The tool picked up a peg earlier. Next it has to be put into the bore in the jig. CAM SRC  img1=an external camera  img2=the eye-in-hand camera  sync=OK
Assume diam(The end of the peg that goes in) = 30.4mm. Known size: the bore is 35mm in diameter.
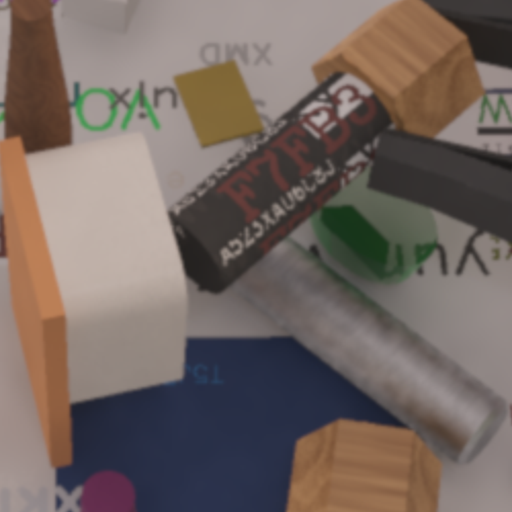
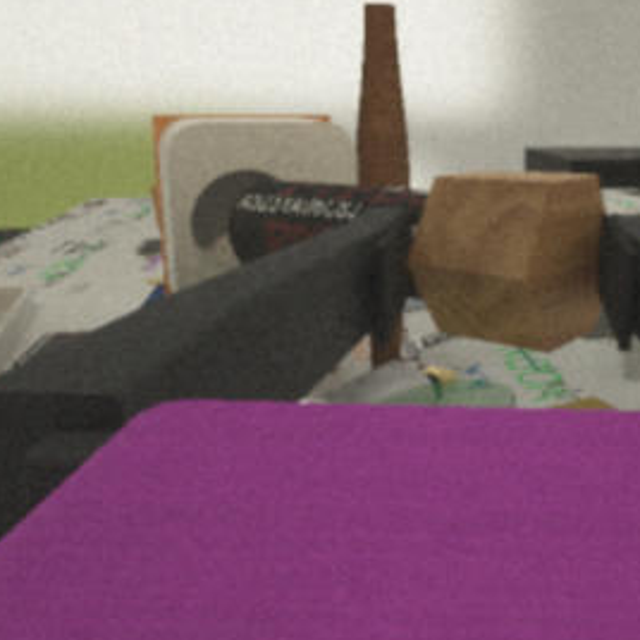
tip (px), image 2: [268, 227]
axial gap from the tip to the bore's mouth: 9 mm

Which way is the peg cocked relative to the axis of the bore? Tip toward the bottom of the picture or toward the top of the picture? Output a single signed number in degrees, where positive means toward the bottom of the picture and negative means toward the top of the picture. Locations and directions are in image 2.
1.3

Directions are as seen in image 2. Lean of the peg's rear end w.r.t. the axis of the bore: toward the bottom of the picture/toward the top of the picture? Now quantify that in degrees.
1.3 degrees up
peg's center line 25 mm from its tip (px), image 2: [324, 233]

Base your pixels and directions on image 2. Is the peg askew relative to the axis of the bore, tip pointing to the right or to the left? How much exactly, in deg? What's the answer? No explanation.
29.4 degrees left

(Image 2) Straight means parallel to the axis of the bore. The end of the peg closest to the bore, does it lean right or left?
It leans left.
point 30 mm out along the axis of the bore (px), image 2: [265, 238]
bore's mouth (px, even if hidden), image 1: [166, 274]
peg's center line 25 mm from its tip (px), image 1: [247, 206]
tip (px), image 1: [189, 255]
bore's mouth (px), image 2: [248, 223]
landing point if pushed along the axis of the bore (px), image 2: [263, 223]
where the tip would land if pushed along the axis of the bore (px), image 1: [162, 261]

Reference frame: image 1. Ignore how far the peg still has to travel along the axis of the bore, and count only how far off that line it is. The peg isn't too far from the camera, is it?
Yes, it is.

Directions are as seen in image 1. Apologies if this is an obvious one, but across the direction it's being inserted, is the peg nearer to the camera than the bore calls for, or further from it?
further

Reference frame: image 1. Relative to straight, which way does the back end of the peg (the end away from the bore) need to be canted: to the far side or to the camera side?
Camera side
